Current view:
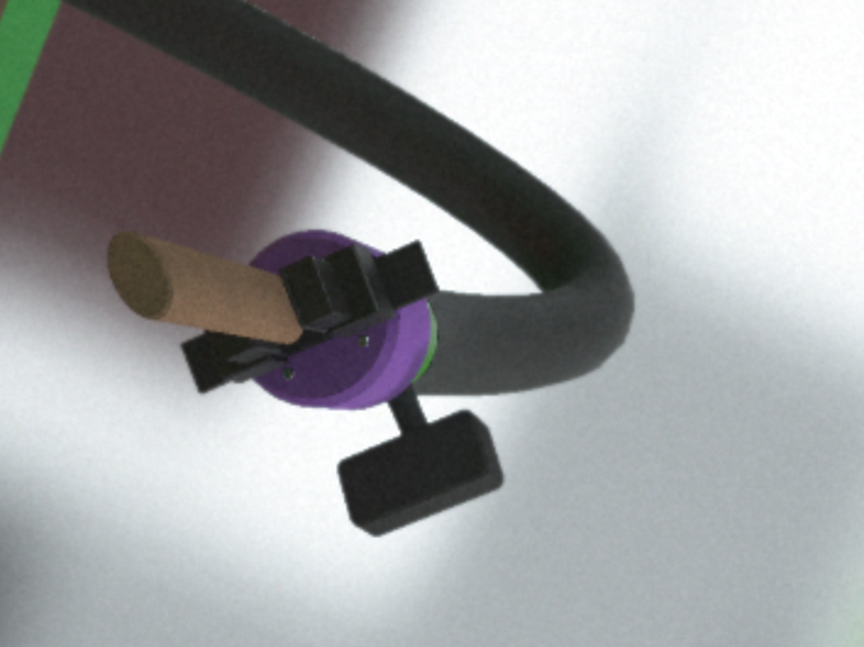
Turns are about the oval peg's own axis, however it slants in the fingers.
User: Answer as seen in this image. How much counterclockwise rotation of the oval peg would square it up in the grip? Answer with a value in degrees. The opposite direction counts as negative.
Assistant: -8

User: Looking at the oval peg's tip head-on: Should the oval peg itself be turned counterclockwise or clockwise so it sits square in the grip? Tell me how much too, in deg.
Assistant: Clockwise, 8°
